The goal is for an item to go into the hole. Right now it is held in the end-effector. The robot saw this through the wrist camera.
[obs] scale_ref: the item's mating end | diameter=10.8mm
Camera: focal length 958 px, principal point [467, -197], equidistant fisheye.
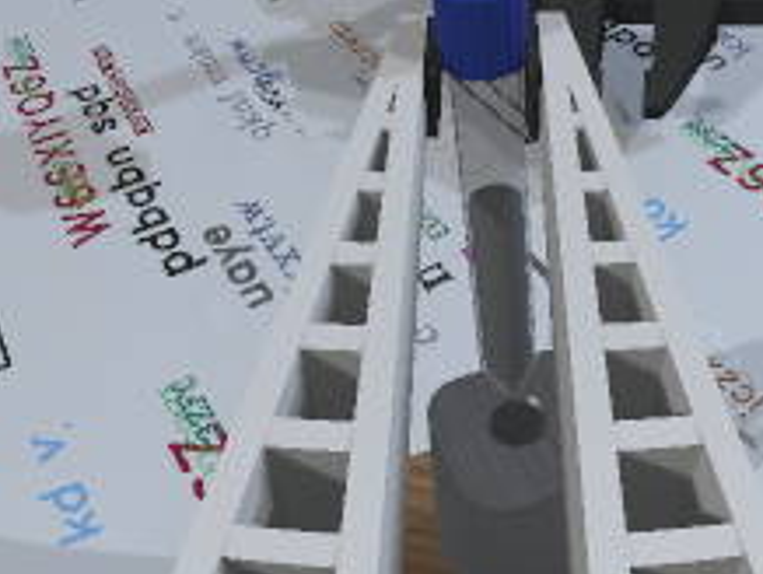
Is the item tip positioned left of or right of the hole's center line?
Left

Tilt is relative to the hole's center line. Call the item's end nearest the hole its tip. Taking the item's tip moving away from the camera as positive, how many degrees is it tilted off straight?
-4.9°

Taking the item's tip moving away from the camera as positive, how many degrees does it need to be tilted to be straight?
4.9°

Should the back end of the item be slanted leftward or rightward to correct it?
It should be slanted rightward.

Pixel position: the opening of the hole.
[516, 420]

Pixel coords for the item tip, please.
[510, 390]

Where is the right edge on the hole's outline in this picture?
[544, 420]

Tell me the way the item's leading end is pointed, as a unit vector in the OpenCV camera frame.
[0.07, 0.95, 0.29]

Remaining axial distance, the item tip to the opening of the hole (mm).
11 mm

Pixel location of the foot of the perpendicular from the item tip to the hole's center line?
[518, 393]
